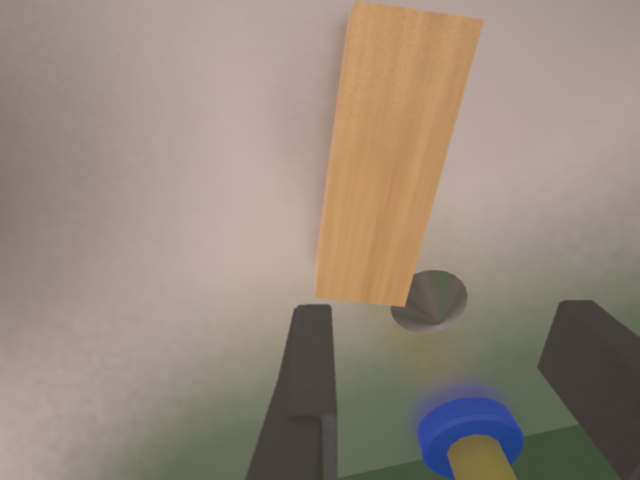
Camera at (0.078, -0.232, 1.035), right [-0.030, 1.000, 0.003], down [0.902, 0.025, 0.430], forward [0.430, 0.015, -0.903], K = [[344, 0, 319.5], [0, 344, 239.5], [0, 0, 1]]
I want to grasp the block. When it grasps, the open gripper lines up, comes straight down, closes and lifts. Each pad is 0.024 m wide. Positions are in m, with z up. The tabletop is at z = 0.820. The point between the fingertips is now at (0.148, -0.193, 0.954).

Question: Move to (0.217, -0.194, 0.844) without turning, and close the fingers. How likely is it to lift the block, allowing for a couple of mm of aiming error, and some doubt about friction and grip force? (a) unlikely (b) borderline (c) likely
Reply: a

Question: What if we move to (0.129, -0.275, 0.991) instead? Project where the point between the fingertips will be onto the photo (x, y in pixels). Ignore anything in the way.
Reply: (70, 385)

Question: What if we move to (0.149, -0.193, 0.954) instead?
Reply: (438, 338)

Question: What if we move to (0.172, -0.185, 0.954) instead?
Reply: (449, 394)
